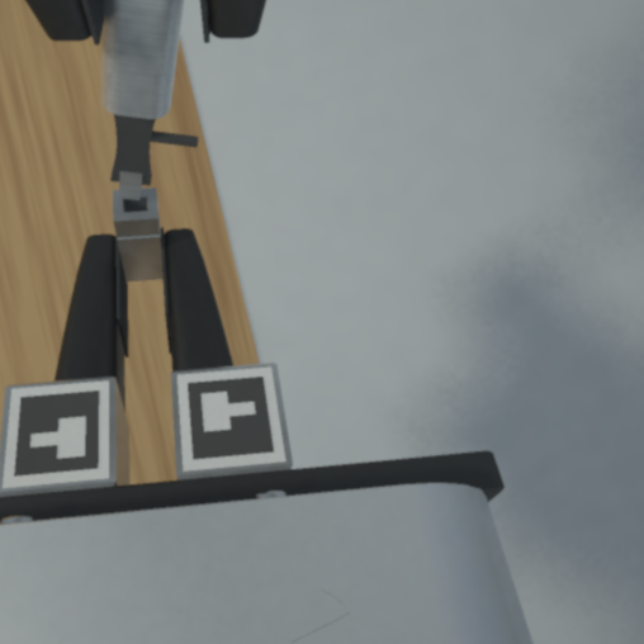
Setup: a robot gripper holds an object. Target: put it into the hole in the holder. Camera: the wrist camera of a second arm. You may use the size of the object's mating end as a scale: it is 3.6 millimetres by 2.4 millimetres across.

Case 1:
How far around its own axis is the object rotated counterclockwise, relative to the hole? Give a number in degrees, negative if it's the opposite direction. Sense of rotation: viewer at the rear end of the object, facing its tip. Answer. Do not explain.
-8

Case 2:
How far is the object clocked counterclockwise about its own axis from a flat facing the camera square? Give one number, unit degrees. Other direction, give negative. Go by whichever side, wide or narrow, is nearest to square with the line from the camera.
-3

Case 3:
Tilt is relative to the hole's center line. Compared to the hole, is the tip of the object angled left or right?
Left.

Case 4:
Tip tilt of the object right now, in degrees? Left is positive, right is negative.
+7°

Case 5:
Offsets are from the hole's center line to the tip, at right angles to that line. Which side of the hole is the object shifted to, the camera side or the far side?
The far side, 1.0 mm.

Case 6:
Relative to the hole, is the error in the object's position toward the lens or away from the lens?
Away from the lens

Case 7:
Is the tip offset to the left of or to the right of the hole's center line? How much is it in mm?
0.6 mm left

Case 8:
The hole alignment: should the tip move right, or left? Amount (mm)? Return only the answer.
0.6 mm right

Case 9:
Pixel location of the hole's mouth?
(135, 204)

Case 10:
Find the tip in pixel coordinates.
(130, 193)

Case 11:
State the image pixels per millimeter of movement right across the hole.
5.8

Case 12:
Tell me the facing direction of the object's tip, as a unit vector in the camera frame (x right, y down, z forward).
[-0.15, 0.52, 0.84]

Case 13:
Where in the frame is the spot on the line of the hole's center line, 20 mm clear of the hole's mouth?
(123, 130)

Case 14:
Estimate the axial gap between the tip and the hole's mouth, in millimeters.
1.9

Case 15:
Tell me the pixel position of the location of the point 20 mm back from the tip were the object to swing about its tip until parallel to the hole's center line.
(117, 117)

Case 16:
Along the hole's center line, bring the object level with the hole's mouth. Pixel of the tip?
(131, 199)

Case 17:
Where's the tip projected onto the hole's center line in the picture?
(134, 198)
